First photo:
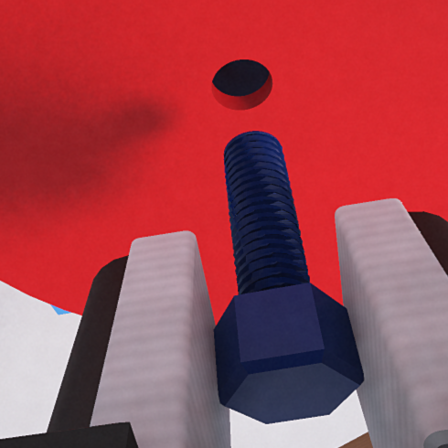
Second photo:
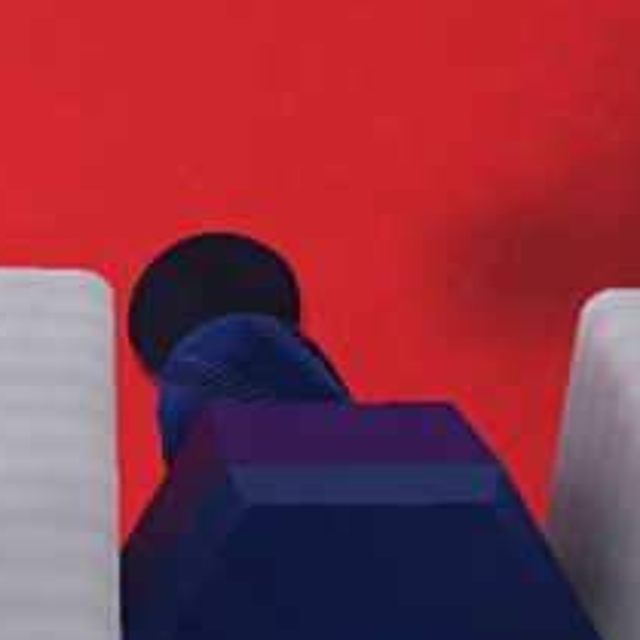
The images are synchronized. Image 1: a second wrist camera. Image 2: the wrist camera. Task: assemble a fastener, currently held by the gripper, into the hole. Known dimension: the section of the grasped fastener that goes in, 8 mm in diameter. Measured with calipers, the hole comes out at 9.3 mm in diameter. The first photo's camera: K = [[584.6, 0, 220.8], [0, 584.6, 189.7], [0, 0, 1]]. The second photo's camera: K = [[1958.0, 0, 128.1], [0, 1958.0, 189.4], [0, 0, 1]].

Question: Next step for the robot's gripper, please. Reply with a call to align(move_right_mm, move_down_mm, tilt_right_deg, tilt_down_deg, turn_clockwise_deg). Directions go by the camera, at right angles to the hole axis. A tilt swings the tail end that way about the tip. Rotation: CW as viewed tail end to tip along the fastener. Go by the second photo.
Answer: align(0.0, -0.4, 0, 0, 0)
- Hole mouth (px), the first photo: [242, 85]
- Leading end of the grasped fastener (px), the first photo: [252, 152]
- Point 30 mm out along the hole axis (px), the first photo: [267, 239]
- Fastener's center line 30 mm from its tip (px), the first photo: [286, 361]
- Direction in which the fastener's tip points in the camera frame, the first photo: [-0.07, -0.71, 0.70]
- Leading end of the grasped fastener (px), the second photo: [246, 401]
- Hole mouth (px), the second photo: [218, 322]
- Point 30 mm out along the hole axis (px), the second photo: [283, 489]
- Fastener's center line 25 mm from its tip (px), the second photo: [323, 597]
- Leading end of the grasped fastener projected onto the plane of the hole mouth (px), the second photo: [219, 329]
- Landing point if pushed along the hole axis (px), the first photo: [241, 83]
